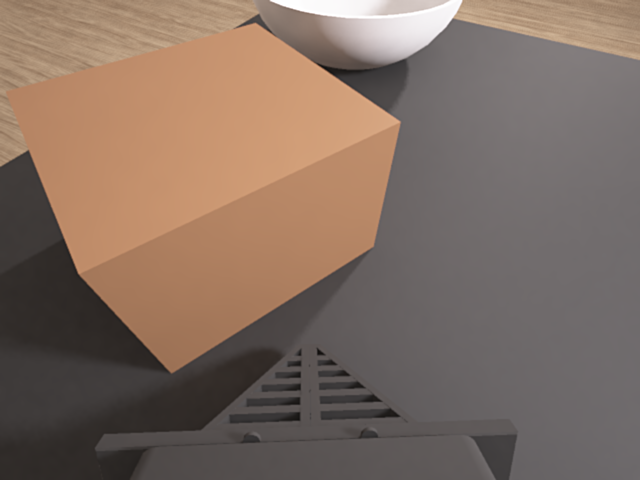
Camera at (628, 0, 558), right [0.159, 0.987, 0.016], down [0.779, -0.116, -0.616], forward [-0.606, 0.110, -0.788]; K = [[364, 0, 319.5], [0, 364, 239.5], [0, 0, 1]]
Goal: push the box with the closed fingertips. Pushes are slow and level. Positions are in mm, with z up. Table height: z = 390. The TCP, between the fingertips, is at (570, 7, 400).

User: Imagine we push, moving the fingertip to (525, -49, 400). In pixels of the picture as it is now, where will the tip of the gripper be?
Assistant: (185, 286)

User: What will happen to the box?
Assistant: It slides, and turns clockwise by about 20° (seen from above).

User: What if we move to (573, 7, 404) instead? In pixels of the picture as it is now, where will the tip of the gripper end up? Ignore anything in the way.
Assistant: (310, 360)

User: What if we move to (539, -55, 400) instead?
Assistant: (169, 314)

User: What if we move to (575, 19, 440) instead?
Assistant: (344, 323)
